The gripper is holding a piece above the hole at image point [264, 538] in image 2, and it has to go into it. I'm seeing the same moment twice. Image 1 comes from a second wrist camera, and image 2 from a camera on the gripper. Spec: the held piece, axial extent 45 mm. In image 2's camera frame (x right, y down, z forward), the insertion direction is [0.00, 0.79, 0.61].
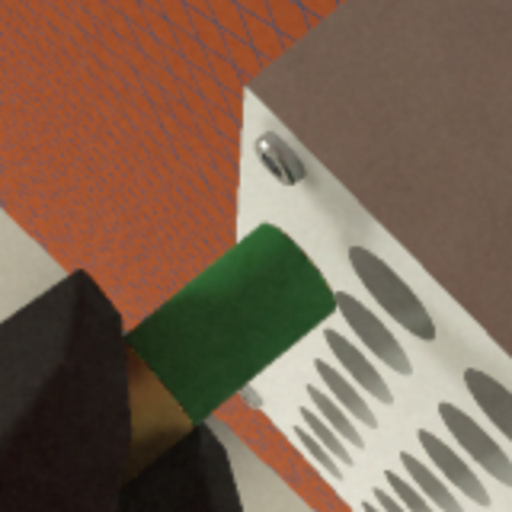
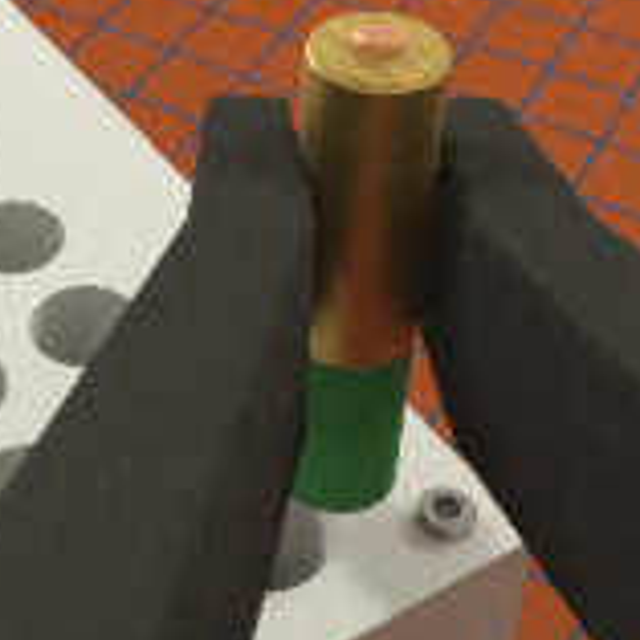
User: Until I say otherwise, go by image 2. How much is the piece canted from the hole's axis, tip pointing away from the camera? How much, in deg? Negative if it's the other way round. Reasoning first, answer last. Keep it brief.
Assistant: If it were straight, the piece would be seen about 41° from end-on
It's seen about 43° from end-on
Its rear end leans 43 - 41 = 2° further from the camera, so its tip points nearer to the camera
Final answer: -2

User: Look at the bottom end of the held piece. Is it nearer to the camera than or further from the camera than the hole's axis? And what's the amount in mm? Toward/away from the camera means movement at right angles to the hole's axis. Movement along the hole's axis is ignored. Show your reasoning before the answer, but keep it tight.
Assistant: Image 2: tip at (335, 470), hole at (264, 538)
Image 1: tip at (301, 264), hole at (391, 293)
Let g be the gap along the axis, d the offset away from image 2's camera, and s the offset to the right in image 2
s ≈ 5.5 mm
In image 2 it looks 6.3 mm out along the axis: 0.62 g + 0.78 d - 0.02 s = 6.3
In image 1 it looks 4.2 mm out along the axis: 0.96 g + 0.22 d - 0.15 s = 4.2
Solving: g = 4.1 mm, d = 5.0 mm
Final answer: Further, 5.0 mm
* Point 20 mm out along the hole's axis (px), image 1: (223, 437)
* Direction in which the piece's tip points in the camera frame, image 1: [0.77, -0.63, 0.02]
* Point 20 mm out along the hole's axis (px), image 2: (276, 376)
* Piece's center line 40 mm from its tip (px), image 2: (374, 92)
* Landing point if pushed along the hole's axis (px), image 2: (331, 500)
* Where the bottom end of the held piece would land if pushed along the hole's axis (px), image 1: (334, 235)

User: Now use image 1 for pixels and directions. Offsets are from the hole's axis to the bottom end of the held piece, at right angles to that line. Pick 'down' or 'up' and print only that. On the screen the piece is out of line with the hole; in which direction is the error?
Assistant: up

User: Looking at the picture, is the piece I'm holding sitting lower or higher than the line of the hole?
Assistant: higher
